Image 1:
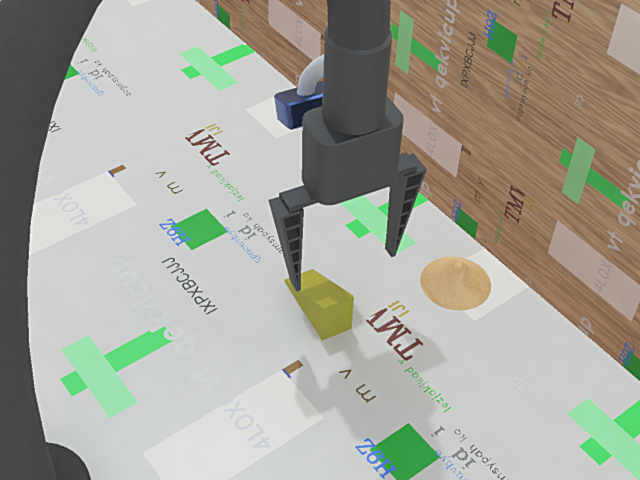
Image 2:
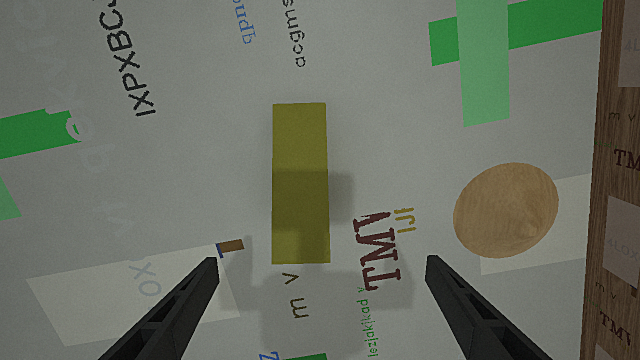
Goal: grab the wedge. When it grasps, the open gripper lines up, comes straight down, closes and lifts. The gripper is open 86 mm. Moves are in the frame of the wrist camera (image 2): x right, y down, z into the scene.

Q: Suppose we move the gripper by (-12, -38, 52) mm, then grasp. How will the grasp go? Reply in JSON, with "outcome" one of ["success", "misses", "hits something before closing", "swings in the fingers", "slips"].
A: {"outcome": "success"}

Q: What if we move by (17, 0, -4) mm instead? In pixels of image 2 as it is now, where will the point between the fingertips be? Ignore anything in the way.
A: (364, 271)

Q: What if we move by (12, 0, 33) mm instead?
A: (343, 250)
